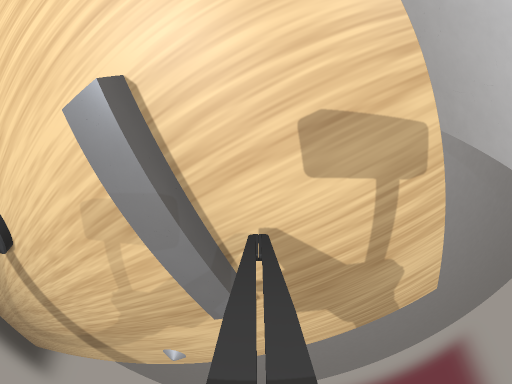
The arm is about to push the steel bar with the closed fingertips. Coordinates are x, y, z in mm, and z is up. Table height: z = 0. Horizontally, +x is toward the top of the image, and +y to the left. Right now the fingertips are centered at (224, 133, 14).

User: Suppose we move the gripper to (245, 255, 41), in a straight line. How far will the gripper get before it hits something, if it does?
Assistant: About 34 mm
